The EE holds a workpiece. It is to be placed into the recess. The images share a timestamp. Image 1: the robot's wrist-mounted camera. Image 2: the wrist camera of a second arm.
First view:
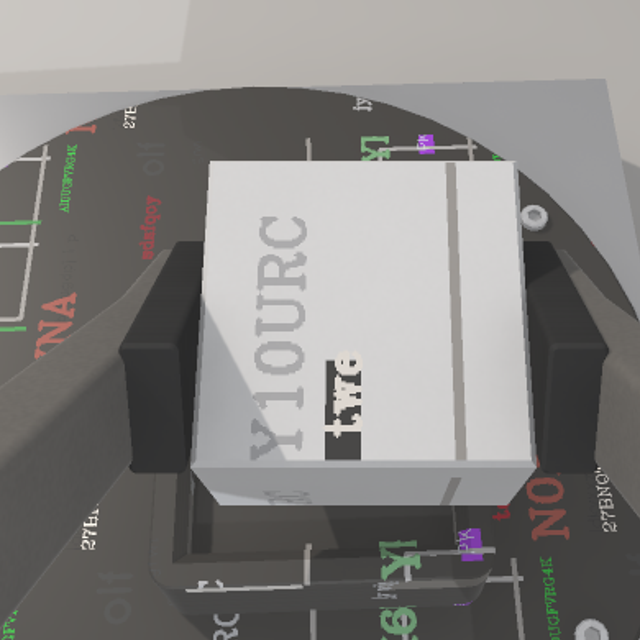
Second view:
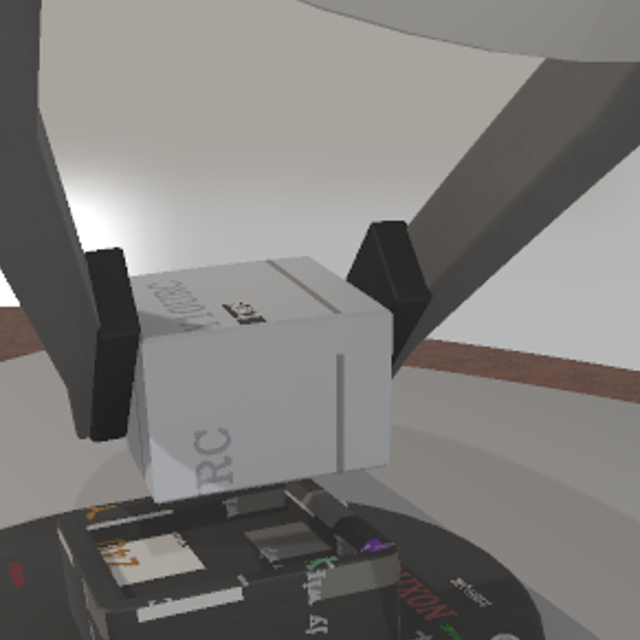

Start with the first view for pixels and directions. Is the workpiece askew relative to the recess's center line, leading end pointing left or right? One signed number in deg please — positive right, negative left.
0
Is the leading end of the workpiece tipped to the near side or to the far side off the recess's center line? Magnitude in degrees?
7° to the far side
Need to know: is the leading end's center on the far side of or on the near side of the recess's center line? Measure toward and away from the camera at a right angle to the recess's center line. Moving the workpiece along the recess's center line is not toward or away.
Far side
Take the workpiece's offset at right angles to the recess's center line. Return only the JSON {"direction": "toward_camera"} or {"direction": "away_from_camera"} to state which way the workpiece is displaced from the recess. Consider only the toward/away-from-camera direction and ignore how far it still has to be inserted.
{"direction": "away_from_camera"}
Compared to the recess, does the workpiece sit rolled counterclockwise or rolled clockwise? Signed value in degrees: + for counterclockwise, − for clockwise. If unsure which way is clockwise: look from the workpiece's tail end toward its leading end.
-2
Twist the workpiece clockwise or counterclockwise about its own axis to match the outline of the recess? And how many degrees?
2° counterclockwise
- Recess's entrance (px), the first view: x=320, y=417
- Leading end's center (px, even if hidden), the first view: x=363, y=368
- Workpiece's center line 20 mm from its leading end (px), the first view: x=363, y=327
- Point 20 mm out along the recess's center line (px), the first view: x=315, y=370
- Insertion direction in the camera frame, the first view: [0.00, 0.49, 0.87]
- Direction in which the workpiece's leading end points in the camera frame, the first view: [0.00, 0.38, 0.93]
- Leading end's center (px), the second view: x=242, y=440
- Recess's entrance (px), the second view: x=214, y=529
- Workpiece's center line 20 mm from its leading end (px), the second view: x=237, y=343
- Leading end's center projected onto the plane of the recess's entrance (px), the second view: x=248, y=520
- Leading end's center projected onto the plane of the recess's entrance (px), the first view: x=363, y=407
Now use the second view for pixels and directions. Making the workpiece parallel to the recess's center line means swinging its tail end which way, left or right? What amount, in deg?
2° left
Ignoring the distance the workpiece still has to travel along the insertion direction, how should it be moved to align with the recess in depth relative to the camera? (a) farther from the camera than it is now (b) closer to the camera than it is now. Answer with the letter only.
b
